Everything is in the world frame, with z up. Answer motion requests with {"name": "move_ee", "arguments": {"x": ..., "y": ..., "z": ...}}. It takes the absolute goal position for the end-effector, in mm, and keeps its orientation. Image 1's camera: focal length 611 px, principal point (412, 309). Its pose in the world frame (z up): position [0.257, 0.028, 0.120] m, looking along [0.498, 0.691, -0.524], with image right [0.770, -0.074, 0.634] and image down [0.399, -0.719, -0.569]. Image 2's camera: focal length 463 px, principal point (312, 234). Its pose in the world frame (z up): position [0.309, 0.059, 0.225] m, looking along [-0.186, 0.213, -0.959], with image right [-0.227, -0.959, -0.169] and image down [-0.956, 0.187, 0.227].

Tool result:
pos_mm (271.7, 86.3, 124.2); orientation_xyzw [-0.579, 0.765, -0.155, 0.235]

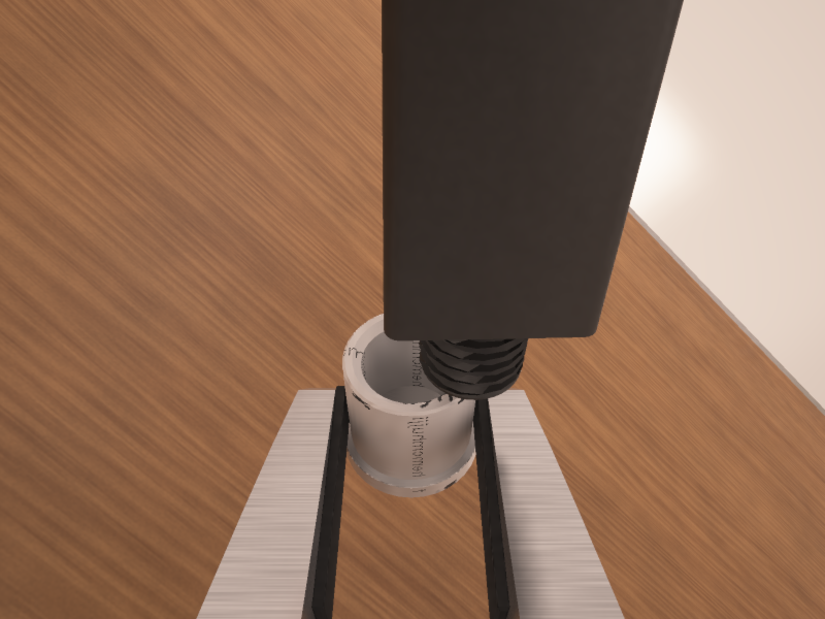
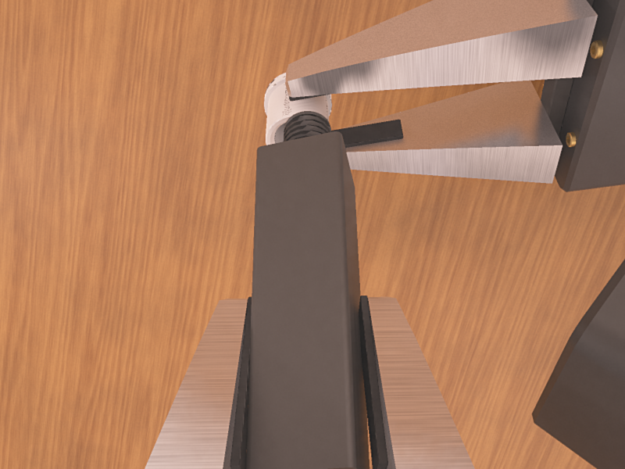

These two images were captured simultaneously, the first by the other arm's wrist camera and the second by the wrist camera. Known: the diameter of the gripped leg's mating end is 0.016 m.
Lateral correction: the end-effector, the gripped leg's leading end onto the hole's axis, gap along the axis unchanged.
{"name": "move_ee", "arguments": {"x": 265.0, "y": 92.5, "z": 118.7}}

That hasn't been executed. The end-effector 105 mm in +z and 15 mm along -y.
{"name": "move_ee", "arguments": {"x": 271.7, "y": 71.3, "z": 229.2}}
